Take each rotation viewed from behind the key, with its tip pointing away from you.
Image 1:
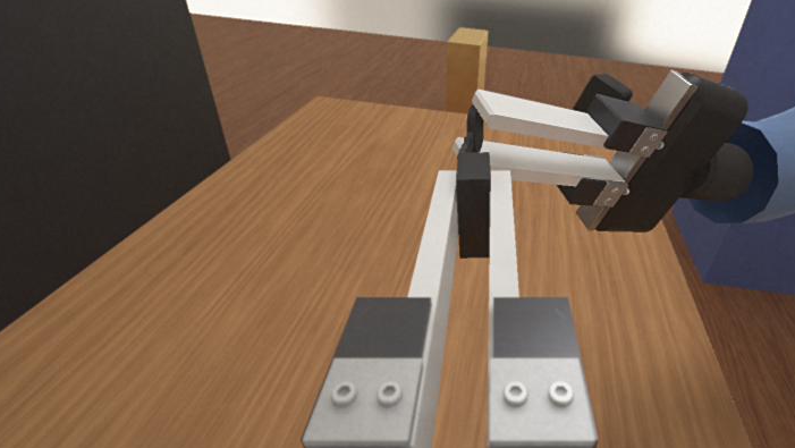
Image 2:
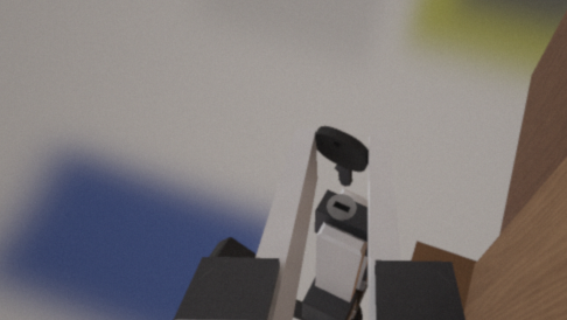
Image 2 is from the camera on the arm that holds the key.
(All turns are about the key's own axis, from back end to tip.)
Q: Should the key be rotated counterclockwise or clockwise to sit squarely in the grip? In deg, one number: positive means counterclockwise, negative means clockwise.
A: 26
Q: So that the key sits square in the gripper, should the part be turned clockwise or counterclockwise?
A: Counterclockwise
